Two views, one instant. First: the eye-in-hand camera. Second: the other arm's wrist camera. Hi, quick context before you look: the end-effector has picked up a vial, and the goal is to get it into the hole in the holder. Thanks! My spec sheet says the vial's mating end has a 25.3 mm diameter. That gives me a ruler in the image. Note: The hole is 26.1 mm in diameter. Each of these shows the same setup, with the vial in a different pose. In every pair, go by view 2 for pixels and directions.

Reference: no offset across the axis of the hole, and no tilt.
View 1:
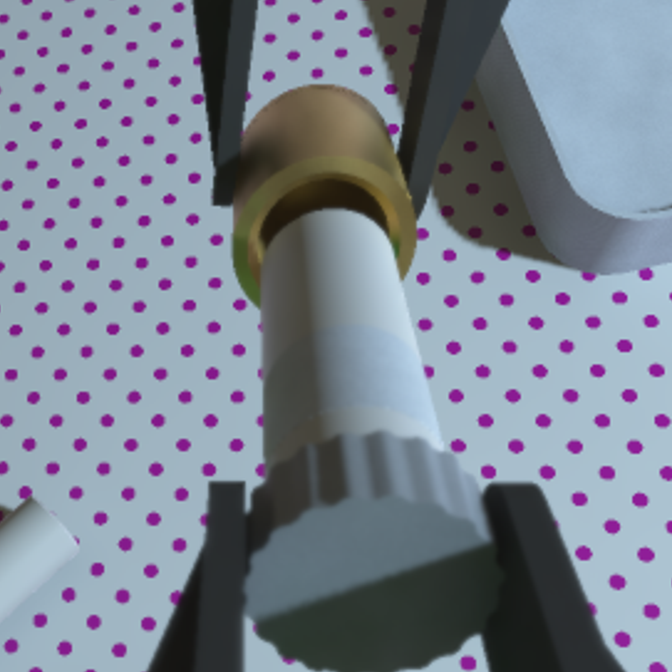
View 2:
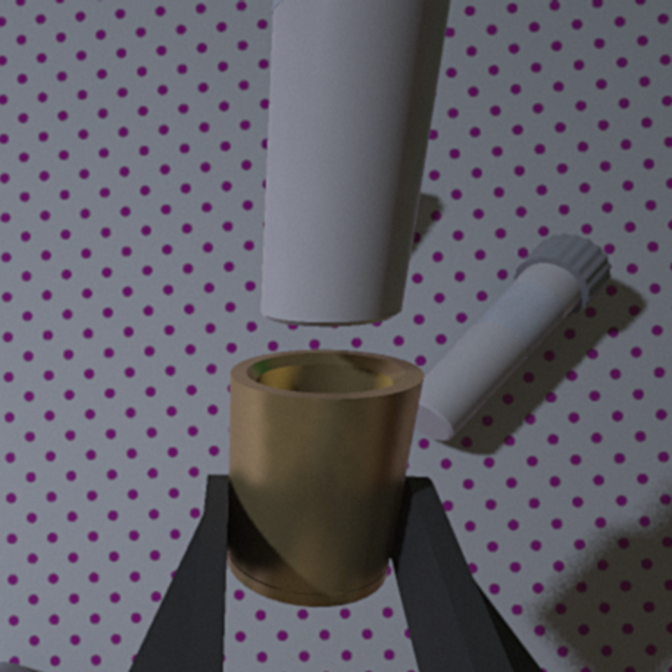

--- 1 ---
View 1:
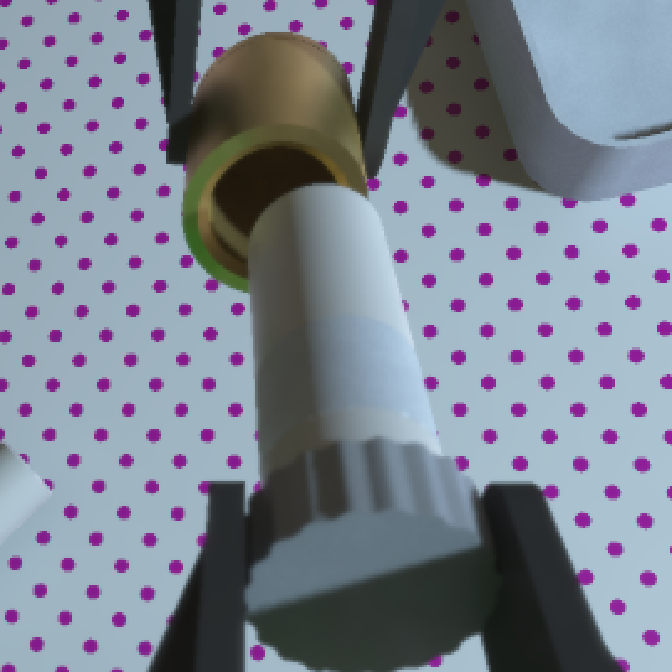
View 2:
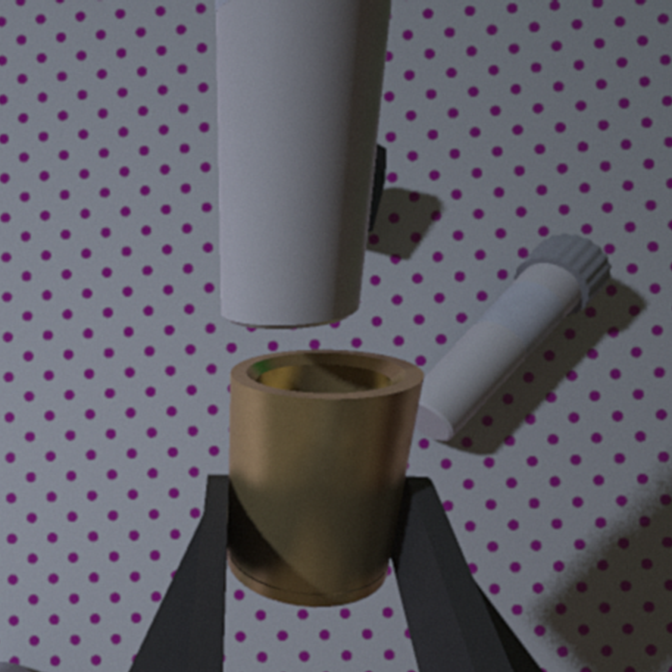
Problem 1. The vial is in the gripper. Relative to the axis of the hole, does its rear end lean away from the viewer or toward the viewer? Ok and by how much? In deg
toward, 2.5°
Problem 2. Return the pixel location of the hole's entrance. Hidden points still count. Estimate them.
[323, 370]
